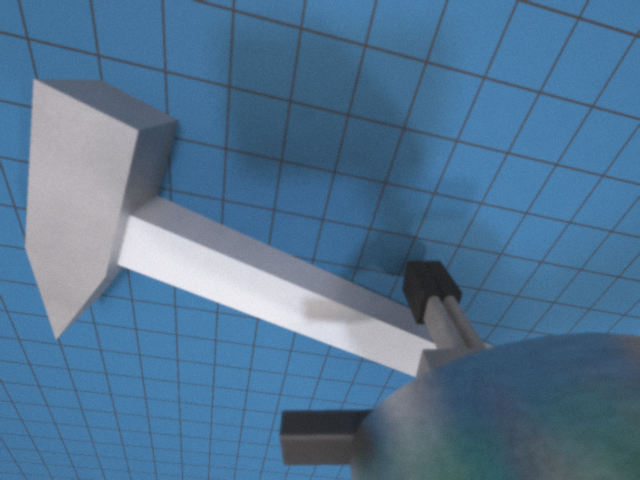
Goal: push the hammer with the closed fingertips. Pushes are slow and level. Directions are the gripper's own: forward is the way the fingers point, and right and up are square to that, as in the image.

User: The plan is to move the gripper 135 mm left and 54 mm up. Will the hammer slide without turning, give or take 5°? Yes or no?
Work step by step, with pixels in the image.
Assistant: The push goes from (420, 275) to (30, 143).
In the image, it goes mostly left.
The center of mass is at (143, 229). Projected to the push's height, it's at (150, 223).
The push's line passes above the center of mass.
Pushing left, above the center of mass, turns it counterclockwise.
Answer: No
